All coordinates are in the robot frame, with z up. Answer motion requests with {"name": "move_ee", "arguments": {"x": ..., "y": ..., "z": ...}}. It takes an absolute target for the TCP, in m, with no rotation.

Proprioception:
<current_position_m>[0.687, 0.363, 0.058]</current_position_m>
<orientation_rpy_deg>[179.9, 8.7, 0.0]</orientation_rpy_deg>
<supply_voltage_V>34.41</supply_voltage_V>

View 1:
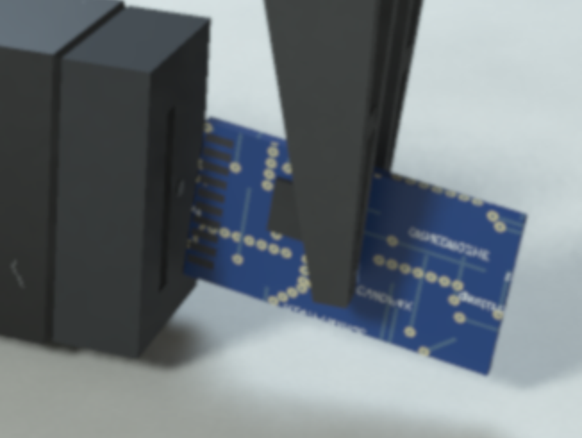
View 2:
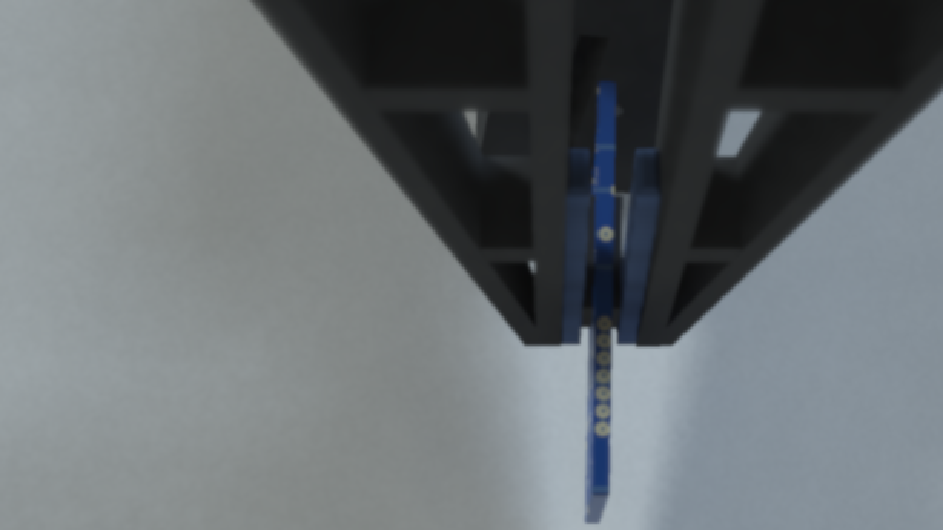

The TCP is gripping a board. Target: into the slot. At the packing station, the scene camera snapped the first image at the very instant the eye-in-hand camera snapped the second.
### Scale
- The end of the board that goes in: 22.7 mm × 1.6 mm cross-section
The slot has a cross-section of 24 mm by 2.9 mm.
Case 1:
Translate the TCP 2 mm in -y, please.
{"name": "move_ee", "arguments": {"x": 0.687, "y": 0.361, "z": 0.058}}
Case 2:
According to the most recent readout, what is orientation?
[179.9, 8.7, 0.0]
